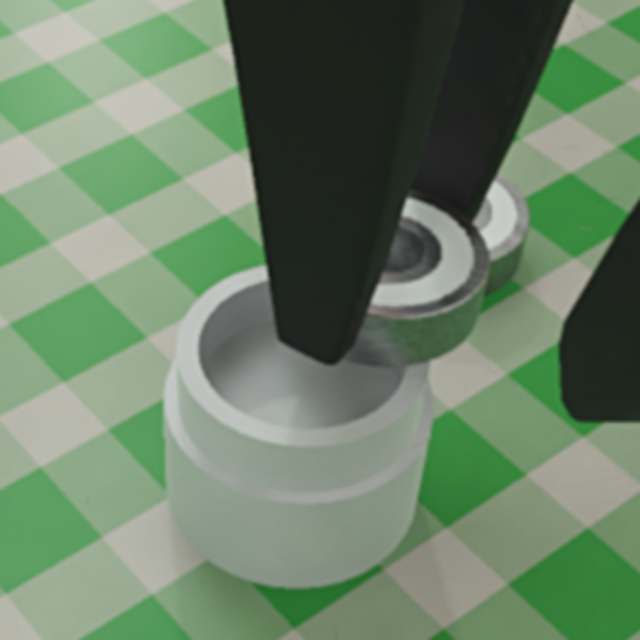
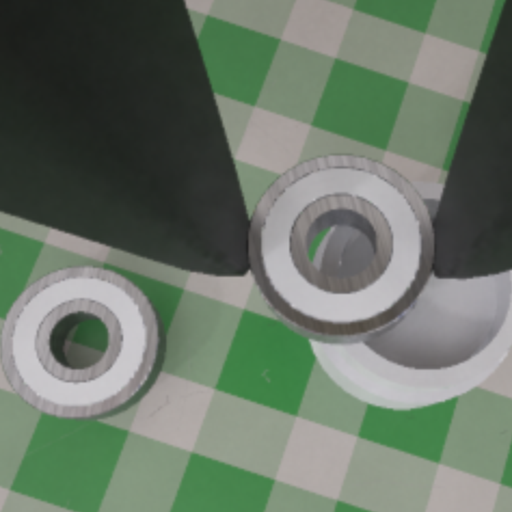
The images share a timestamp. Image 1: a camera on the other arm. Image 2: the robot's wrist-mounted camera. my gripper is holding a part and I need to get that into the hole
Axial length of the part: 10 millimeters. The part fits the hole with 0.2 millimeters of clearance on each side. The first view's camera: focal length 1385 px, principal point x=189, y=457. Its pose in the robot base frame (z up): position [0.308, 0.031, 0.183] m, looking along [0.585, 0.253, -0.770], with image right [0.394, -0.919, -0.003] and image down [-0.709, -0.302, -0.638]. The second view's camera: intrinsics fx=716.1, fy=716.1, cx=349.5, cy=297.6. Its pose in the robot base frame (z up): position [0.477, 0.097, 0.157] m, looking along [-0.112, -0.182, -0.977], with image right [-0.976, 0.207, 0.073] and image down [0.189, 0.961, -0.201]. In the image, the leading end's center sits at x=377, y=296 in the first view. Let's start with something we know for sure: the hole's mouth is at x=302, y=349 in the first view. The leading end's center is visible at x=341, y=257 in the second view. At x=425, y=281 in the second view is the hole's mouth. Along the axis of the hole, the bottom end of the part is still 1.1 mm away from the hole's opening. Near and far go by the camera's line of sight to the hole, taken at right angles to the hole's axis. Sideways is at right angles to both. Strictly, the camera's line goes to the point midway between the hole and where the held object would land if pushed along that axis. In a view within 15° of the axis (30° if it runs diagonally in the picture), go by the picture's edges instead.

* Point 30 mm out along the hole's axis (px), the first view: x=316, y=192
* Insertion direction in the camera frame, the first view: [0.00, 0.64, 0.77]
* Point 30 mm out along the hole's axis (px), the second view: x=463, y=233
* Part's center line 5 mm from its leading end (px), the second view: x=341, y=250
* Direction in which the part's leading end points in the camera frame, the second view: [-0.01, 0.19, 0.98]
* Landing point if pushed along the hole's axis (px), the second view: x=340, y=259
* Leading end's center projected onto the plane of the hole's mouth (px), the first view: x=376, y=301

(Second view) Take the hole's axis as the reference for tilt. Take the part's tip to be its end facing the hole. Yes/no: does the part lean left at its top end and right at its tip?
yes

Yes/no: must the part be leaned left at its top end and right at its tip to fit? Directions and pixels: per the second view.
no

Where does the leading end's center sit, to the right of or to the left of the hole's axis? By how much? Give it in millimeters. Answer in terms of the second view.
Left, 15 mm

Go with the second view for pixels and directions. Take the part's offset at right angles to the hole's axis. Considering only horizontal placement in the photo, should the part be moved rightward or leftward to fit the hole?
It should be moved rightward.

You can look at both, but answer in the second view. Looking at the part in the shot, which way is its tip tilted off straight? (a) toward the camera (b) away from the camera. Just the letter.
b

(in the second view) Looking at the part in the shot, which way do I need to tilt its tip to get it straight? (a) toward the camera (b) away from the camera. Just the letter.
a

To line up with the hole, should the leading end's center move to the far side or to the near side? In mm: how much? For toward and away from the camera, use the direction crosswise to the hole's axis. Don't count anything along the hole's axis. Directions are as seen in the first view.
Near side, 12 mm
